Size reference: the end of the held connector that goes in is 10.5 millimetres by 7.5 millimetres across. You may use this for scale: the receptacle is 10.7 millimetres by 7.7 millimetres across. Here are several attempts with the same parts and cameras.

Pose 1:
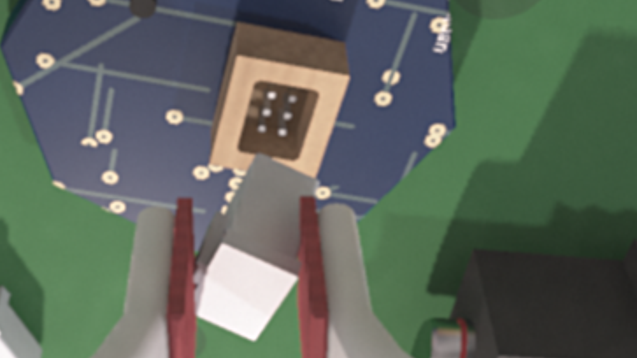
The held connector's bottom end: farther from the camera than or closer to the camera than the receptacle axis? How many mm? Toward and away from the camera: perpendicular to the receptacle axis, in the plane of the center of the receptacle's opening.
farther, 1 mm

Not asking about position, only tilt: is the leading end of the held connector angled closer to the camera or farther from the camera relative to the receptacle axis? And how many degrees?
closer, 3°
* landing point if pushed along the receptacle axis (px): [269, 129]
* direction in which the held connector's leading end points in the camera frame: [0.23, -0.70, 0.68]
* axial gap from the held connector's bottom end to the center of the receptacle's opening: 12 mm

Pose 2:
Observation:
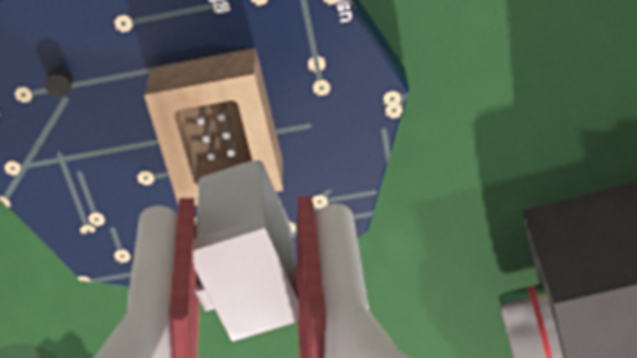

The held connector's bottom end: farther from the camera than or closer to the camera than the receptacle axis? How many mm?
farther, 1 mm
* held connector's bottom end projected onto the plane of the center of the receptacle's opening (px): [248, 152]
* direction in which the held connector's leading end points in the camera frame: [-0.03, -0.57, 0.82]
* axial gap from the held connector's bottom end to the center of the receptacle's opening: 11 mm

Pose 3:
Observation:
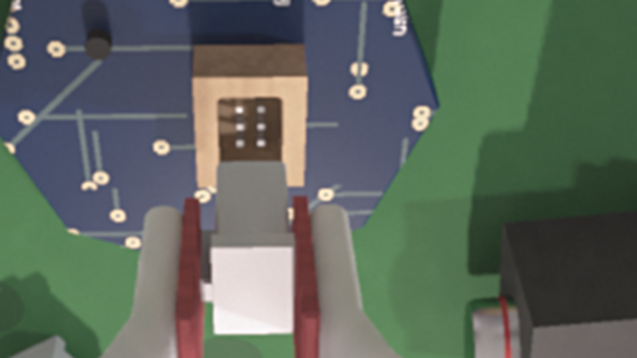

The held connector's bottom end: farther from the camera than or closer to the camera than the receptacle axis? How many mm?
0 mm

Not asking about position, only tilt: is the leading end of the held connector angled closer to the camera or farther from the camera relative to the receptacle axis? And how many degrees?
0°
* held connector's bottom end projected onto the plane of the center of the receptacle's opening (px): [250, 134]
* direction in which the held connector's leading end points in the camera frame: [-0.02, -0.66, 0.75]
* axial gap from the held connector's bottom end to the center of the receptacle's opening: 12 mm

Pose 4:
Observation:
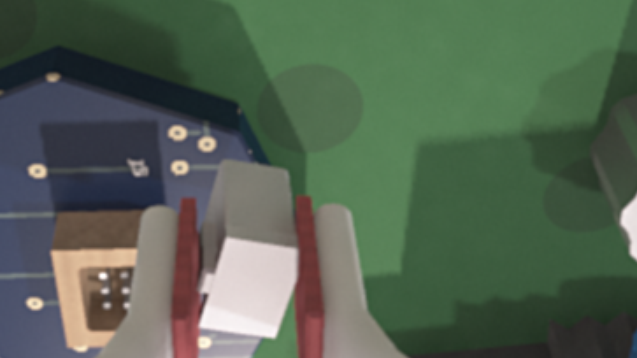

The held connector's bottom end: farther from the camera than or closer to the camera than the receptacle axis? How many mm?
closer, 16 mm

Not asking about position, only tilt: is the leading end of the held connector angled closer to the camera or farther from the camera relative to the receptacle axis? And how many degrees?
farther, 2°
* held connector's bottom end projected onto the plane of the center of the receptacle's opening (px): [243, 198]
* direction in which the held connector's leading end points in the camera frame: [-0.07, -0.62, 0.78]
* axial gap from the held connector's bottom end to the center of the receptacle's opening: 0 mm

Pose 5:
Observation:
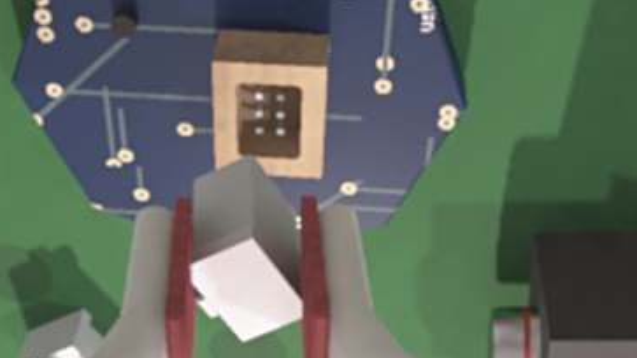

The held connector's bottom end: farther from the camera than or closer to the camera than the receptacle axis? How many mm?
farther, 2 mm

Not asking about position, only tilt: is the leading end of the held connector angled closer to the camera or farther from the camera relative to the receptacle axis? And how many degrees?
farther, 1°
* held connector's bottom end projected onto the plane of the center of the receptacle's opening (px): [257, 130]
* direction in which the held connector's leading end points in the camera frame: [-0.02, -0.66, 0.75]
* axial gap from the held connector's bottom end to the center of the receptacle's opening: 12 mm

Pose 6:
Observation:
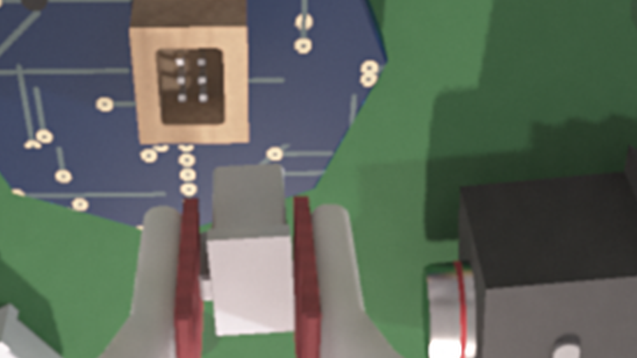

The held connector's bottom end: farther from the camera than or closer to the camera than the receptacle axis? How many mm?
farther, 6 mm

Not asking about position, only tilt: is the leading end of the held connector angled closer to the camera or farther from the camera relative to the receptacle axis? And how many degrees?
farther, 6°
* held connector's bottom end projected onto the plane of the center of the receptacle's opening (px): [249, 133]
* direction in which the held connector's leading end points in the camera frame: [-0.02, -0.58, 0.82]
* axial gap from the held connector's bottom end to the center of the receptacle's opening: 13 mm

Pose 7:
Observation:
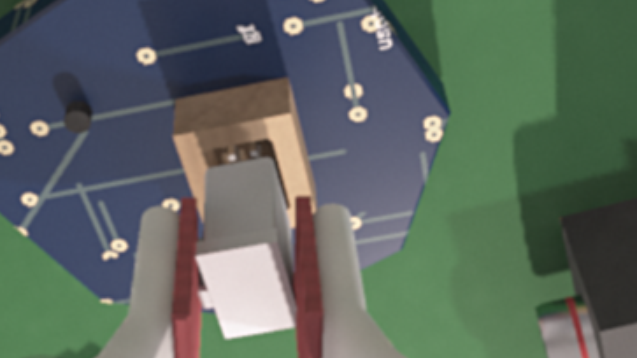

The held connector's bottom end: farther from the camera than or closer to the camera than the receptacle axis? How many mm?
0 mm

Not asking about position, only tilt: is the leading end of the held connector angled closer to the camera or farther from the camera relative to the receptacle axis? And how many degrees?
0°
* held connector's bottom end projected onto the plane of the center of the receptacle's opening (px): [248, 181]
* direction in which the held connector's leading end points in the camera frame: [-0.02, -0.66, 0.75]
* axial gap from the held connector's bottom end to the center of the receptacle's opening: 3 mm

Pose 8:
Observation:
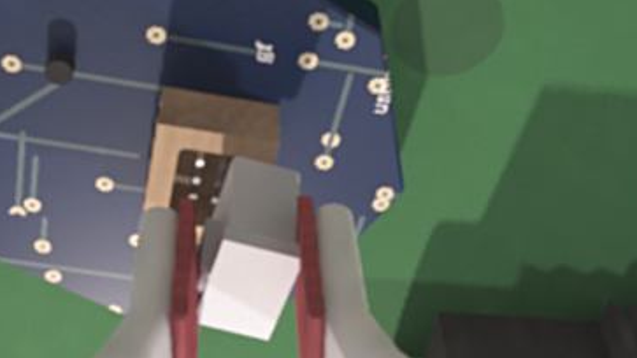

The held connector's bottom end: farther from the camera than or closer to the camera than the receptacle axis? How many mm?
0 mm

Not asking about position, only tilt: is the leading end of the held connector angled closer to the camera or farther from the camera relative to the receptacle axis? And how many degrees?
0°
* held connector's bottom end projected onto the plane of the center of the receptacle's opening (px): [254, 195]
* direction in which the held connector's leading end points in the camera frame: [0.05, -0.66, 0.75]
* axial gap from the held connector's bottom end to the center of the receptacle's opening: 0 mm
